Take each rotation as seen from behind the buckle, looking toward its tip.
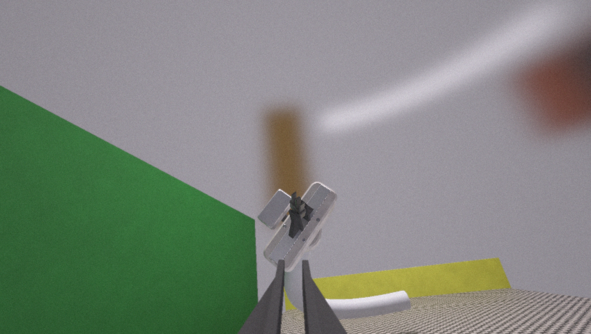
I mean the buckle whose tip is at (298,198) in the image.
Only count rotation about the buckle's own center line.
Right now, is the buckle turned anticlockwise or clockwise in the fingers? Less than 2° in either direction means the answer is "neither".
anticlockwise
